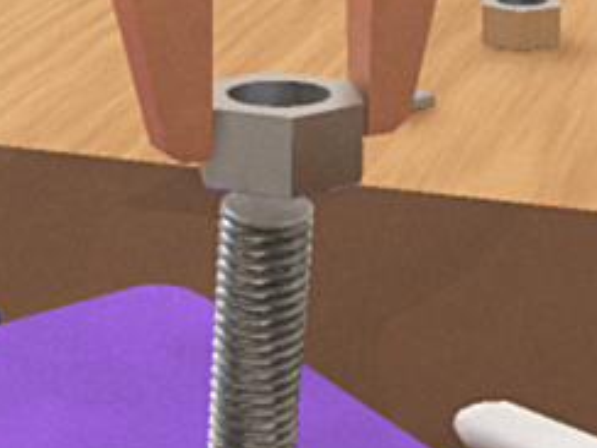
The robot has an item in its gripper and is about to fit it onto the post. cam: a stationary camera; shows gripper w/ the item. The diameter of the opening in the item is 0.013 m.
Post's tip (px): x=267, y=204
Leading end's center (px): x=278, y=173
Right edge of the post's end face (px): x=313, y=207
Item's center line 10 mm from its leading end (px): x=278, y=95
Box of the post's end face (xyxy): [221, 185, 313, 223]
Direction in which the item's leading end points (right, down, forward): [-0.01, 0.94, 0.33]
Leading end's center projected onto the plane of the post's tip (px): x=275, y=207
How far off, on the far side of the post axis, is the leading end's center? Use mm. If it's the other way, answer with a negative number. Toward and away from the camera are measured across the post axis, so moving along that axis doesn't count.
-1
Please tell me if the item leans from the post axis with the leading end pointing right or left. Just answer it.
Right
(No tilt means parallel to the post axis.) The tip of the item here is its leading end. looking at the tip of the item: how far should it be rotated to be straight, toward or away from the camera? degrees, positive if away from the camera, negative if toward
+6.9°
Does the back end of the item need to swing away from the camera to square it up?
No
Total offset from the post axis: 1 mm
